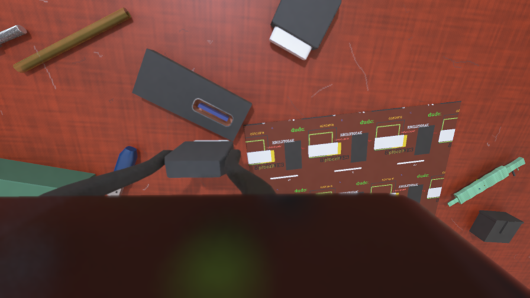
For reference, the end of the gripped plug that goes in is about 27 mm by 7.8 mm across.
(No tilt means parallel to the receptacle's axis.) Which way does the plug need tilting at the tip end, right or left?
Left
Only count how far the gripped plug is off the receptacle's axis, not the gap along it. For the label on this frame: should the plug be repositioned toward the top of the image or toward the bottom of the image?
Top
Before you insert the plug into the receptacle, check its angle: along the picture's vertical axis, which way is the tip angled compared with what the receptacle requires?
Down
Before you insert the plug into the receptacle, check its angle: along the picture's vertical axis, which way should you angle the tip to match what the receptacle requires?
Up
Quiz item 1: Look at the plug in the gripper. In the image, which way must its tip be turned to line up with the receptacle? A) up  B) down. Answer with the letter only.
A
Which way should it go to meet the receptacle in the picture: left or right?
Right
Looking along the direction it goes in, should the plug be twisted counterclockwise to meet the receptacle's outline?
No.
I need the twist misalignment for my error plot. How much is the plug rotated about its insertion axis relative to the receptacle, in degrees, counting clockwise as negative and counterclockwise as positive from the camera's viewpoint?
29°
